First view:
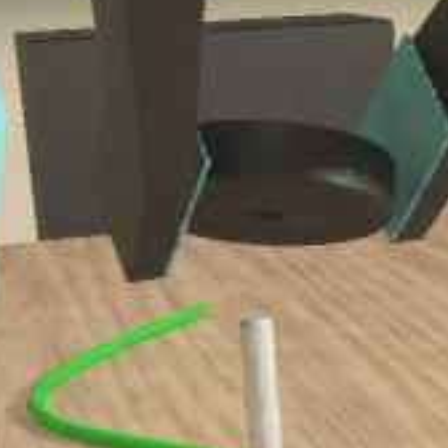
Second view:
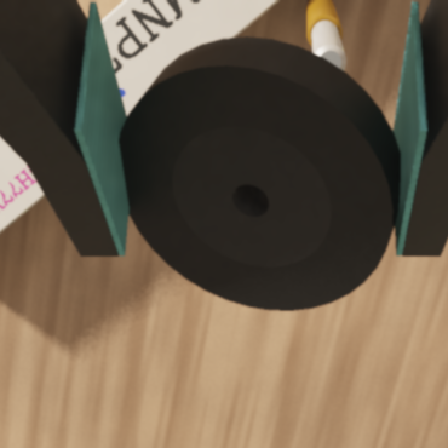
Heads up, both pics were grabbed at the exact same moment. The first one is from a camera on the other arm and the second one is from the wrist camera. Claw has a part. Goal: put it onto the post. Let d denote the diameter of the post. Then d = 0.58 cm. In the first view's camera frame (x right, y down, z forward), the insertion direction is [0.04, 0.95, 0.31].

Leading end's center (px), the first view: (267, 215)
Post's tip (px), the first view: (255, 318)
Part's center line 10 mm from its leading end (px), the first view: (269, 161)
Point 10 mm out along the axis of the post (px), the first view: (250, 261)
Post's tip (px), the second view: (330, 62)
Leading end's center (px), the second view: (269, 166)
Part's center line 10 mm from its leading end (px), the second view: (251, 200)
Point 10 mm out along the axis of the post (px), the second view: (331, 70)
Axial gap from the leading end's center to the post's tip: 15.0 mm
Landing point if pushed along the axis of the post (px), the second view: (272, 147)
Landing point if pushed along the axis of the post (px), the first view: (273, 296)
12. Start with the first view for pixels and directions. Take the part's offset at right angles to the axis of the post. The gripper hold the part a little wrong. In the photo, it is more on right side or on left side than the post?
Right side
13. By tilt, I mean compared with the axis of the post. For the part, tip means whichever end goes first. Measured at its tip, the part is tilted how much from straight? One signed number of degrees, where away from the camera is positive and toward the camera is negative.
-24°
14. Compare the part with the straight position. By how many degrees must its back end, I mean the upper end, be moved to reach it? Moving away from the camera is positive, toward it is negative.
-24°
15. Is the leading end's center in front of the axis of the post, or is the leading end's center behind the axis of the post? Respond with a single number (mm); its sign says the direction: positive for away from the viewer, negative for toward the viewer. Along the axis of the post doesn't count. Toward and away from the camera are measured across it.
17.7
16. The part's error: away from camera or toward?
Away from the camera.
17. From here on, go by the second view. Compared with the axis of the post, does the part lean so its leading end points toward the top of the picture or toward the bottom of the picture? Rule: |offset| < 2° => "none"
Up
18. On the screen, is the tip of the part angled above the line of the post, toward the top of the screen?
Yes
